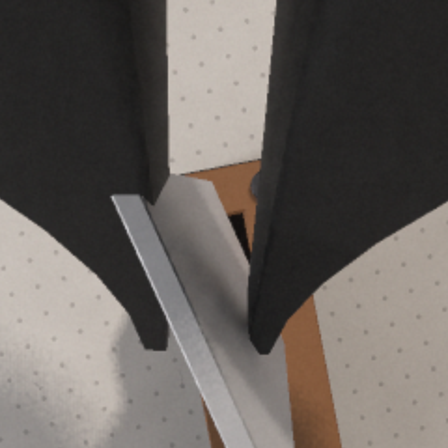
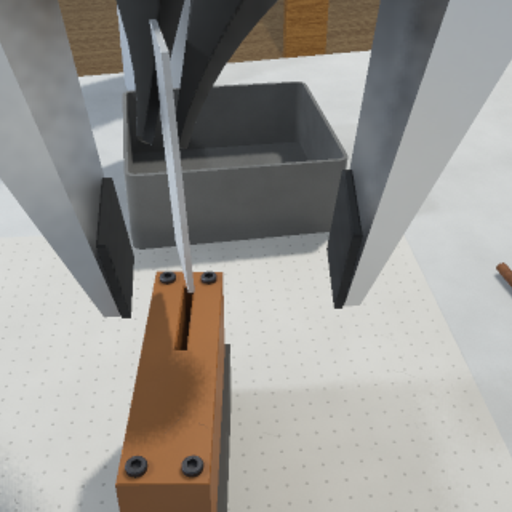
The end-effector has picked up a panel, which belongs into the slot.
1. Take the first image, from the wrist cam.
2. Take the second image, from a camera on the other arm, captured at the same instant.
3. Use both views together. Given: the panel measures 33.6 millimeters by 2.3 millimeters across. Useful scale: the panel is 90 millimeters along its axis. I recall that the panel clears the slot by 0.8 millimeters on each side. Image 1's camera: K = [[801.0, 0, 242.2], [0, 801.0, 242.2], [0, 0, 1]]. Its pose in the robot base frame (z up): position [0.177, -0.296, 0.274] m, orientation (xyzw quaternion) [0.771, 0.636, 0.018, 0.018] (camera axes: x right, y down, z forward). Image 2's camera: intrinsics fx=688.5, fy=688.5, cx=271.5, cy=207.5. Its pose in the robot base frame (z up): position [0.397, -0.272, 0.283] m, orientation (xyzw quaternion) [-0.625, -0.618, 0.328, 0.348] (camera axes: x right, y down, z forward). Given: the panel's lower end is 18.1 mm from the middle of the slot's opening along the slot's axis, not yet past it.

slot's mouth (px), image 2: (185,316)
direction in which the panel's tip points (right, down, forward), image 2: [0.02, 0.84, 0.55]
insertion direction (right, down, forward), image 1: [-0.01, -0.05, 1.00]
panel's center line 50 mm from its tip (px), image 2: (171,148)
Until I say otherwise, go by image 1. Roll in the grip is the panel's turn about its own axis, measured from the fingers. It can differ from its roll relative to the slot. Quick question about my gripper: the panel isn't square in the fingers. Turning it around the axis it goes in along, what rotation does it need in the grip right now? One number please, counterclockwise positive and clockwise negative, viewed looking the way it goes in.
-26.7°
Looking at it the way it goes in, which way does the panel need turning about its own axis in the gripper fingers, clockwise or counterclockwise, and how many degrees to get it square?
26.7° clockwise
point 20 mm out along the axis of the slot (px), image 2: (182,275)
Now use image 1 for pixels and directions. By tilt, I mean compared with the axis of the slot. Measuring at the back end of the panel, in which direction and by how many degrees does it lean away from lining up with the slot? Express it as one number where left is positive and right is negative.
+2.3°
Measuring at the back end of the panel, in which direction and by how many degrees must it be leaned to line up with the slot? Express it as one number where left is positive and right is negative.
-2.3°
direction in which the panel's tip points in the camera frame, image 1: [0.03, -0.06, 1.00]
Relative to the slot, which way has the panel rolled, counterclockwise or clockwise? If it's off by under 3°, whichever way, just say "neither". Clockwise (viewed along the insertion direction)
counterclockwise
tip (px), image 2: (184,265)
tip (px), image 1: (242,264)
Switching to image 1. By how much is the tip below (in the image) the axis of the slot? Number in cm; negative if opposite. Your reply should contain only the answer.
-0.81
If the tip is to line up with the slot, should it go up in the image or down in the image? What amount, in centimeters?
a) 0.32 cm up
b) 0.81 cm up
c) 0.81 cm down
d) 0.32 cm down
c
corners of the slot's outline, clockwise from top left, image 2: (184,286), (193,286), (186,348), (175,348)
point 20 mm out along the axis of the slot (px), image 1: (251,307)
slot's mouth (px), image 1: (249,295)
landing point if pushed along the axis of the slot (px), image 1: (242,257)
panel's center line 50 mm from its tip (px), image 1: (229,299)
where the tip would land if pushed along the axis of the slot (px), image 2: (186,302)
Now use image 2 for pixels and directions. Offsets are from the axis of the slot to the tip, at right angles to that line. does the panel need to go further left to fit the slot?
yes
